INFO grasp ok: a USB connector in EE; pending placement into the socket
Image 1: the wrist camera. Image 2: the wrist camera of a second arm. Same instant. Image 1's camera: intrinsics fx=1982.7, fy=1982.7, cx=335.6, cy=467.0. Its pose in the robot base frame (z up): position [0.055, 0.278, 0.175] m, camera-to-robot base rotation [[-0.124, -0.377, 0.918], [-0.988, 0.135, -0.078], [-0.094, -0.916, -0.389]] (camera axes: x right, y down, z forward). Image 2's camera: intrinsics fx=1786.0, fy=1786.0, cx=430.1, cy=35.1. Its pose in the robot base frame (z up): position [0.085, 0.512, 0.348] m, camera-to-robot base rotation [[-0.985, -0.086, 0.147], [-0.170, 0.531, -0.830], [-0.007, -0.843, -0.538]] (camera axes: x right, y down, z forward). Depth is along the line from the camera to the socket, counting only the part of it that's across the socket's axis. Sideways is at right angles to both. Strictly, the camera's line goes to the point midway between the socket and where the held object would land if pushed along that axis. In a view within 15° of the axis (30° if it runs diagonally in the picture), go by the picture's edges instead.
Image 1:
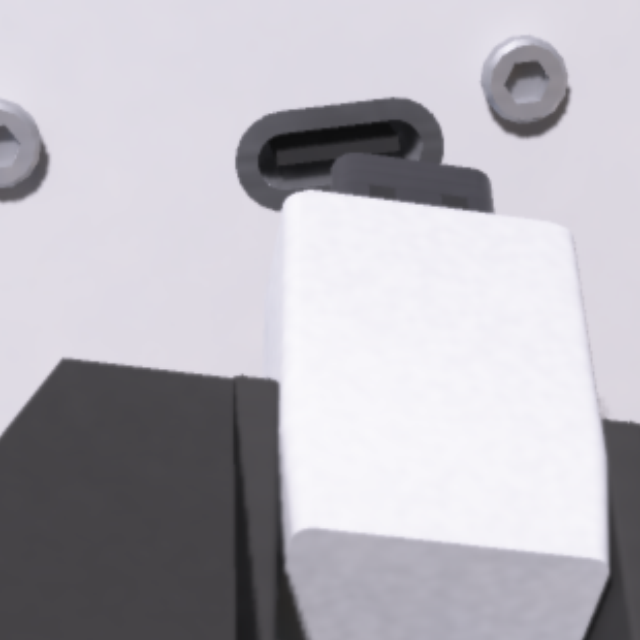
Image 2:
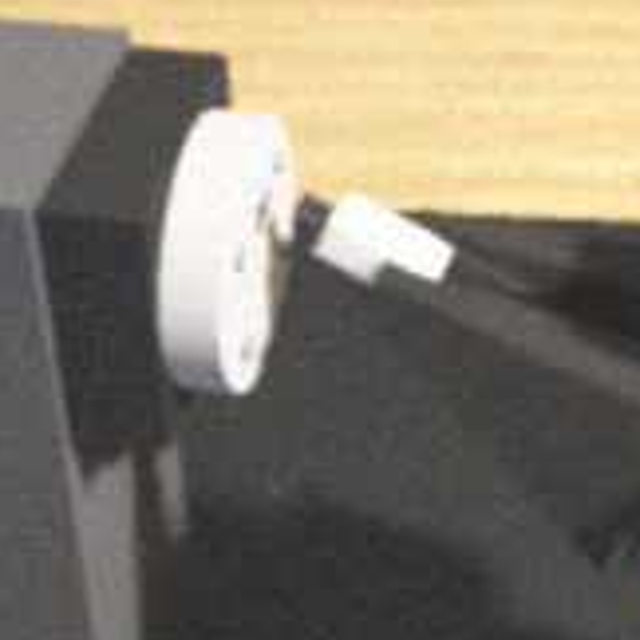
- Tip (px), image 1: [411, 177]
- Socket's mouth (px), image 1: [340, 154]
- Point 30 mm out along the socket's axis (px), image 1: [435, 330]
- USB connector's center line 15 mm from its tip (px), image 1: [423, 377]
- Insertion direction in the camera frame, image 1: [-0.12, -0.38, 0.92]
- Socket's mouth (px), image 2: [262, 208]
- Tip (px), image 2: [297, 202]
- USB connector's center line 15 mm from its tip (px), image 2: [370, 242]
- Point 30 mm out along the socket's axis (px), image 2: [426, 225]
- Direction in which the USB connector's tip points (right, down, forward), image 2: [-0.88, -0.47, 0.05]
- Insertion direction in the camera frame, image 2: [-0.99, -0.09, 0.15]
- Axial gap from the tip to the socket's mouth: 6 mm
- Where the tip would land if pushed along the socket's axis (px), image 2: [266, 199]
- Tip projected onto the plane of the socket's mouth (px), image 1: [394, 151]
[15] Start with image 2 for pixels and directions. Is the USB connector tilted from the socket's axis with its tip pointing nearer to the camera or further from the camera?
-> Nearer
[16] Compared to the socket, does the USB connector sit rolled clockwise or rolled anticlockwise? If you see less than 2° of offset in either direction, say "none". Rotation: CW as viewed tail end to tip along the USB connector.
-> Clockwise
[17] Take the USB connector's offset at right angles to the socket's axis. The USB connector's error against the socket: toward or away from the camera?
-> Away
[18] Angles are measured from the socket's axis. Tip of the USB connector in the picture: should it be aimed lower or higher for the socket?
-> lower
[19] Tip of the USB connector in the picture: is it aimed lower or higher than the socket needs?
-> higher
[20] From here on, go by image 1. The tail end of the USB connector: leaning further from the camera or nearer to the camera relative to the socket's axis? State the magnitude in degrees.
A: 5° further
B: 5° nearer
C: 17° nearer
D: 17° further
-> D
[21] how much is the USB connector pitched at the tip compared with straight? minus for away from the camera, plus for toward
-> +17°
